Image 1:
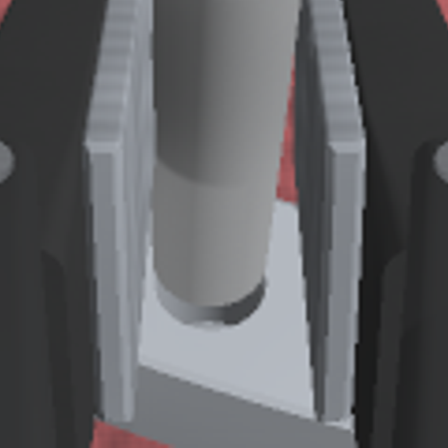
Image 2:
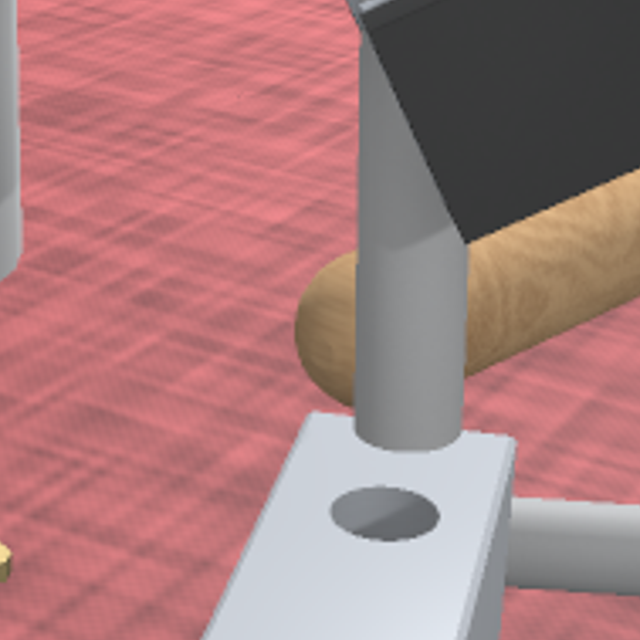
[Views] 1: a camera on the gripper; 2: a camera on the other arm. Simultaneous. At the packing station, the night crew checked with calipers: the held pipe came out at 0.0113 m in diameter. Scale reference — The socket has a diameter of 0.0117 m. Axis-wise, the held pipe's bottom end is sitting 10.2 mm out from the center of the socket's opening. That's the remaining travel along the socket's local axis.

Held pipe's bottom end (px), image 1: (209, 258)
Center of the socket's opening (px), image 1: (210, 282)
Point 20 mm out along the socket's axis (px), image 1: (212, 199)
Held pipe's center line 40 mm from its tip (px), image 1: (224, 33)
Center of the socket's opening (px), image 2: (384, 513)
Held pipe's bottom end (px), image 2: (408, 428)
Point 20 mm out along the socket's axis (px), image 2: (395, 342)
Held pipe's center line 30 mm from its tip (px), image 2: (415, 154)
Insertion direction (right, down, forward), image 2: [-0.06, 0.91, 0.42]
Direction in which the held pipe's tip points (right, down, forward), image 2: [-0.02, 0.91, 0.40]
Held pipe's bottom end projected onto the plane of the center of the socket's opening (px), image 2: (402, 513)
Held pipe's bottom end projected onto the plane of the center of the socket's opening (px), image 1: (208, 297)

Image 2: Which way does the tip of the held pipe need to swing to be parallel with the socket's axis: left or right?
Left

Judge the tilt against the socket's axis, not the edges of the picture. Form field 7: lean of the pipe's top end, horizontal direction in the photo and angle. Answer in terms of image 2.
Left, 1.9°

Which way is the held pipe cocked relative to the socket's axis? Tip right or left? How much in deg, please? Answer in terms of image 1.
Left, 1.1 degrees

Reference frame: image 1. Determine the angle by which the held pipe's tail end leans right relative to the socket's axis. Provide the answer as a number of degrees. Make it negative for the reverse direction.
1.1

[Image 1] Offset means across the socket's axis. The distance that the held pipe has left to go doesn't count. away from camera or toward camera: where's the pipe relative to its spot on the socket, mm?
toward camera, 2 mm

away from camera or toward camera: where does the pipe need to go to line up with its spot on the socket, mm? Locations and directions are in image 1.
away from camera, 2 mm
